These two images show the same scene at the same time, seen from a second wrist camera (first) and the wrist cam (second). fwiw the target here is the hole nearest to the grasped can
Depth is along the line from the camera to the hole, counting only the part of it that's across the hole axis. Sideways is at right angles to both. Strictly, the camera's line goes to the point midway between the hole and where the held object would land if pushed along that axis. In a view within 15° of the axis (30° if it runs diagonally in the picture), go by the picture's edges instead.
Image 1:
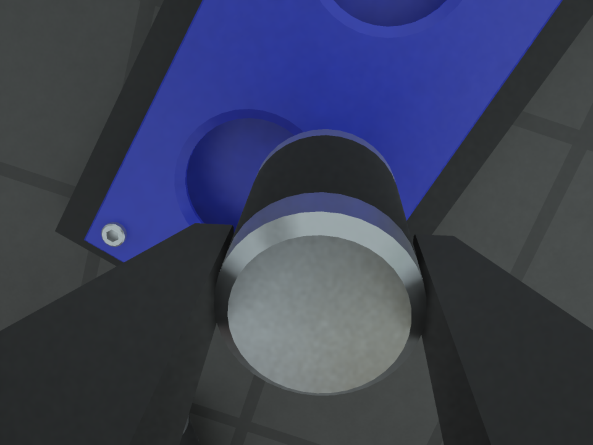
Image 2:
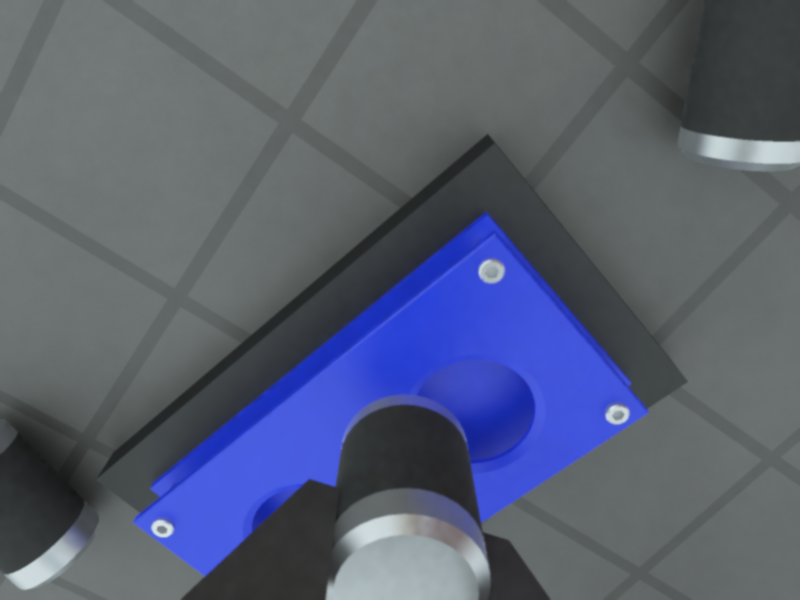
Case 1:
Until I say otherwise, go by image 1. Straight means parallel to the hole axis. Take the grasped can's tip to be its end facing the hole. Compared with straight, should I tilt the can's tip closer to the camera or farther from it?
Farther from the camera.
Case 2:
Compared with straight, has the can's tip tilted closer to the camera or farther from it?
Closer to the camera.
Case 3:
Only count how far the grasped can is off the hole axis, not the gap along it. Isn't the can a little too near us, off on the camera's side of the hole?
Yes
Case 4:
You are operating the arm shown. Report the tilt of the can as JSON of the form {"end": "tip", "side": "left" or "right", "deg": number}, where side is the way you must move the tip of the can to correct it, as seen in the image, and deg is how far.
{"end": "tip", "side": "right", "deg": 3}
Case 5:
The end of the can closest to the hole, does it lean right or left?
It leans left.
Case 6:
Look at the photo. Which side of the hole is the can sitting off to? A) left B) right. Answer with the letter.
B
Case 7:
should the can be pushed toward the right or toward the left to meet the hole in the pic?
toward the left
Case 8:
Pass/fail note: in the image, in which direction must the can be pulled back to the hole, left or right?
Left
